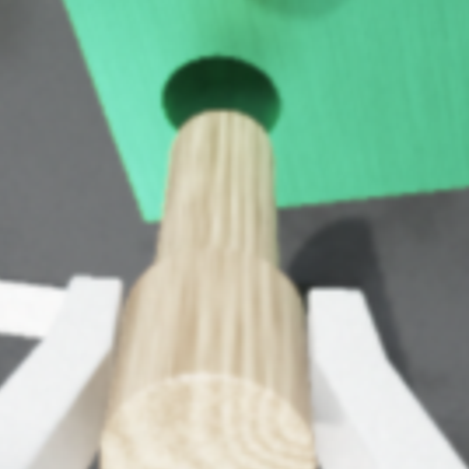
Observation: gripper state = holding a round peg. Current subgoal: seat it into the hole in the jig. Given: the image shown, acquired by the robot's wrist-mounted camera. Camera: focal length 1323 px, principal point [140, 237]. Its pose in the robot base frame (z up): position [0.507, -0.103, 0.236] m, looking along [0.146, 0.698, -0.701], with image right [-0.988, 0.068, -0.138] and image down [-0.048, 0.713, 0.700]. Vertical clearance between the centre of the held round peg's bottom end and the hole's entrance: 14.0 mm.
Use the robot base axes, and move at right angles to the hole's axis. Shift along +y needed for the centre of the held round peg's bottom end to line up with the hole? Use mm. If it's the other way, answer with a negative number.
-1

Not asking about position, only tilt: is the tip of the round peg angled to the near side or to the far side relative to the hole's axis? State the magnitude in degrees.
17° to the far side

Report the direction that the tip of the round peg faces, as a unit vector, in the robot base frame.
[0.08, 0.29, -0.96]

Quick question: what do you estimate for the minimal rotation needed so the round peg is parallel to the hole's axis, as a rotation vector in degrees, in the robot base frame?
[-17, 5, 0]

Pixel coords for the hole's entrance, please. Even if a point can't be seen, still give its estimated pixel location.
[220, 104]

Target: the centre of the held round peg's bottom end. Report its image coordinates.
[221, 155]

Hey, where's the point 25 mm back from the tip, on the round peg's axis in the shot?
[219, 219]

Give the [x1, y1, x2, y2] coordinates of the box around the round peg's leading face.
[179, 116, 264, 194]

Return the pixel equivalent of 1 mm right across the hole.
5.4

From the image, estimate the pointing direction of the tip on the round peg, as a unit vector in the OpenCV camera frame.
[0.07, -0.47, 0.88]

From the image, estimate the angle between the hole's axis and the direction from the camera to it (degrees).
39

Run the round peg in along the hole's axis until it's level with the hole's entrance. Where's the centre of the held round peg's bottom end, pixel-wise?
[229, 106]
